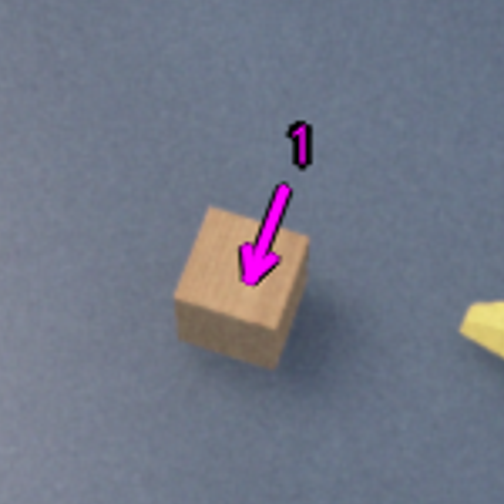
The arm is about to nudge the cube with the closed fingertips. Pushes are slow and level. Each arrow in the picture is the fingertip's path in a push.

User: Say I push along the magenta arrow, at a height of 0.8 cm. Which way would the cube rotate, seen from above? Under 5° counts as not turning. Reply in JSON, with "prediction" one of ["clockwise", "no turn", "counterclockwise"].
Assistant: {"prediction": "no turn"}

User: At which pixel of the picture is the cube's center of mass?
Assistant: [242, 289]

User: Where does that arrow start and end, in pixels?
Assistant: From [284, 189] to [250, 278]
